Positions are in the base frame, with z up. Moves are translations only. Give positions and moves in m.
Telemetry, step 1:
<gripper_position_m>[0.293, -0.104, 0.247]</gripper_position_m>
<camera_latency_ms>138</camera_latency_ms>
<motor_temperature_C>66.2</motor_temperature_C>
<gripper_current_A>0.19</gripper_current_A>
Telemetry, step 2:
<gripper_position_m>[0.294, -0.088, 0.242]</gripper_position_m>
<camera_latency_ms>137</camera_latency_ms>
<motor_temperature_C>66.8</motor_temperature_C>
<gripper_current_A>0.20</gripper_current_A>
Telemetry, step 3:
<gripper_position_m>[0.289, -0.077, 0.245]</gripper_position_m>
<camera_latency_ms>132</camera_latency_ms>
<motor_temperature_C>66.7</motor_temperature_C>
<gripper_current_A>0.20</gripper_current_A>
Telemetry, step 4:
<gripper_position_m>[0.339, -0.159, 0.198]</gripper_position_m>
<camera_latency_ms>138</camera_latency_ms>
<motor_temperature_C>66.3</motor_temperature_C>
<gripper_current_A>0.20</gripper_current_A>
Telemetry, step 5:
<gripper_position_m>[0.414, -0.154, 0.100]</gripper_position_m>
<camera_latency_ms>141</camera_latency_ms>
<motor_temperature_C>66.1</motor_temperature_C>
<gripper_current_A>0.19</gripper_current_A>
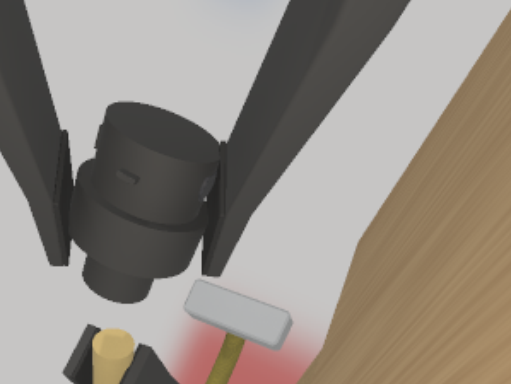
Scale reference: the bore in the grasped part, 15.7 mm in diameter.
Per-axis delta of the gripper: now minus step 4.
[0.075, 0.005, -0.098]
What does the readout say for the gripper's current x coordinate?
0.414 m
